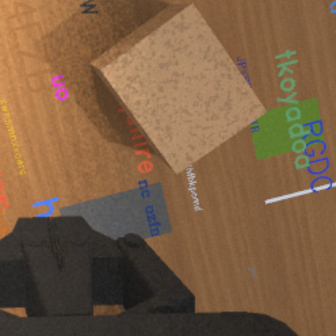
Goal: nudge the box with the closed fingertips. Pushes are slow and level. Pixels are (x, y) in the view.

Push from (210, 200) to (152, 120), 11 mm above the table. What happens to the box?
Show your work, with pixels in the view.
In the view, it goes mostly up.
The center of mass is at (173, 86).
The push's line passes left of the center of mass.
Pushing up, left of the center of mass, turns it clockwise.
Answer: It slides, and turns clockwise by about 35° (seen from above).
